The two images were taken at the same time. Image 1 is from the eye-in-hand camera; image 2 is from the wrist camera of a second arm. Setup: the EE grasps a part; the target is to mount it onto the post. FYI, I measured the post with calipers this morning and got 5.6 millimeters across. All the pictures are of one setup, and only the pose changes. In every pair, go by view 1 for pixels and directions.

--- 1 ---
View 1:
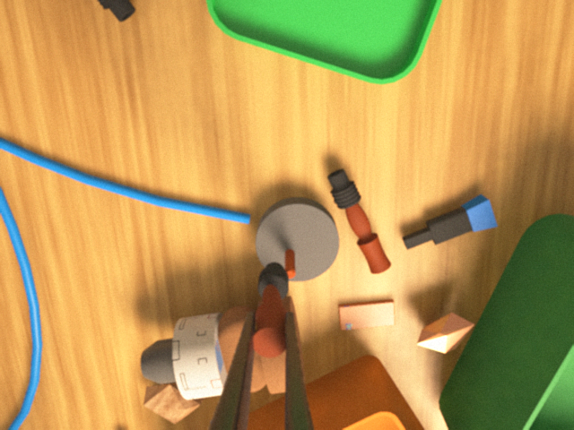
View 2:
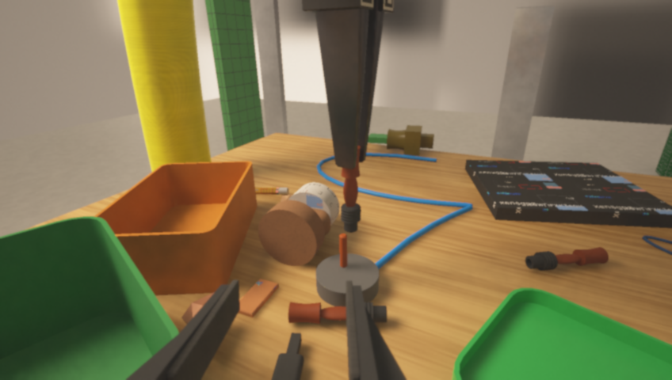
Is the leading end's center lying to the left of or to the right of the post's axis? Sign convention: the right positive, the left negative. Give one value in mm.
-7.8

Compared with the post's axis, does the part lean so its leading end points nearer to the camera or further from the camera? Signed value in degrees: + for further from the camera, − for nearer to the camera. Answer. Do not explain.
0

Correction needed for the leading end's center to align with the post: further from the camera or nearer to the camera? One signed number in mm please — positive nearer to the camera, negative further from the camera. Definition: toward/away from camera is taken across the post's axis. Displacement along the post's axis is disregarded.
-2.0
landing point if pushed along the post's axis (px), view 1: (274, 270)

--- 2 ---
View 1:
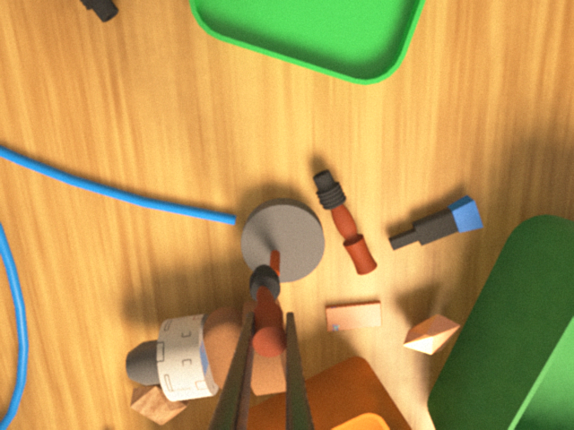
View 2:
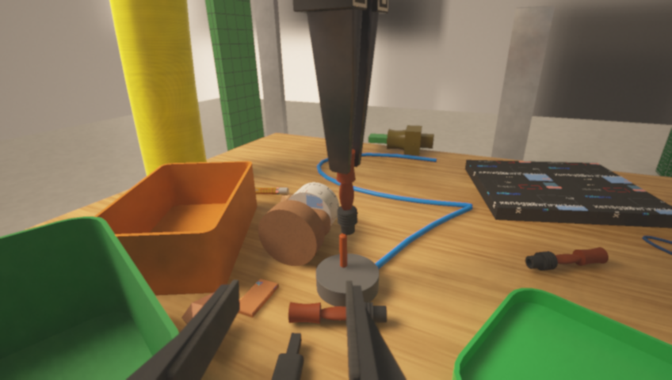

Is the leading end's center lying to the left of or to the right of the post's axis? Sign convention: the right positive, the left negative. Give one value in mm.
-5.2

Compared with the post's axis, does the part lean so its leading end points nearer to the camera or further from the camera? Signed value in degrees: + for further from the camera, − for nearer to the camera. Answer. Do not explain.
1

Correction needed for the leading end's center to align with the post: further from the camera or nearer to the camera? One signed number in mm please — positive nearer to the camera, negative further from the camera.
-0.7
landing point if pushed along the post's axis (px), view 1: (263, 273)
